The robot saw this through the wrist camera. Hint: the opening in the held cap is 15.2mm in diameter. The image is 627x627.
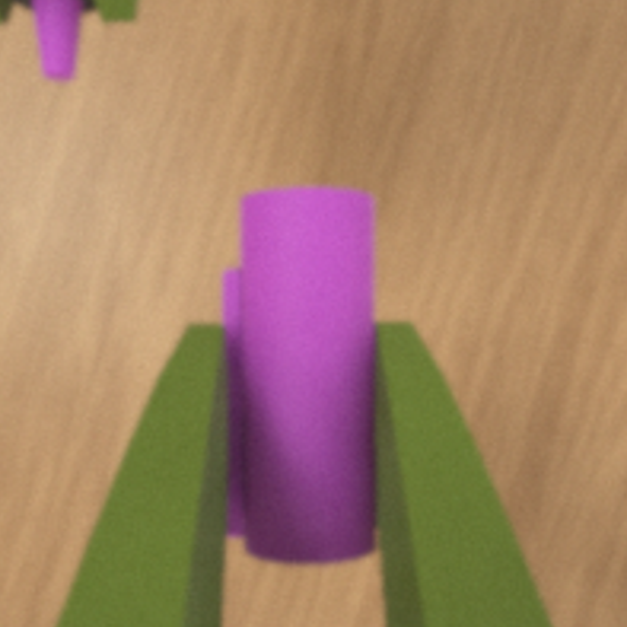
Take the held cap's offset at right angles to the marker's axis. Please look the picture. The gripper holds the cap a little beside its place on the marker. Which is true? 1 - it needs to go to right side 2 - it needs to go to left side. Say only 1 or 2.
2
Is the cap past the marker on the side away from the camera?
No
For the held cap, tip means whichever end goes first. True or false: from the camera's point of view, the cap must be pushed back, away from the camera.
True
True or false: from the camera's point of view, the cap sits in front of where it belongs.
True
